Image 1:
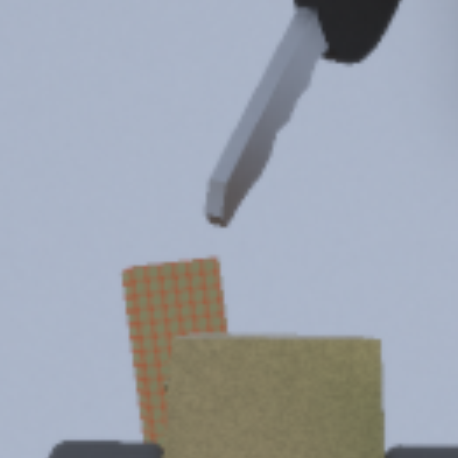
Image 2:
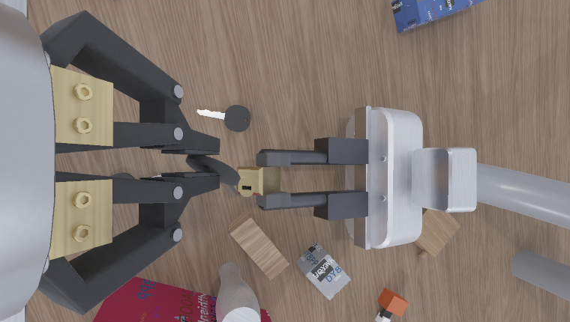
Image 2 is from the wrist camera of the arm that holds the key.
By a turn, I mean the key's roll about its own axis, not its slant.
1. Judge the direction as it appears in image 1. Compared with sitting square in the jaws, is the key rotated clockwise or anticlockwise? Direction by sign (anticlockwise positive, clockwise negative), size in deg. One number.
16.7

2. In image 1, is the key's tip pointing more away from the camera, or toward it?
Toward
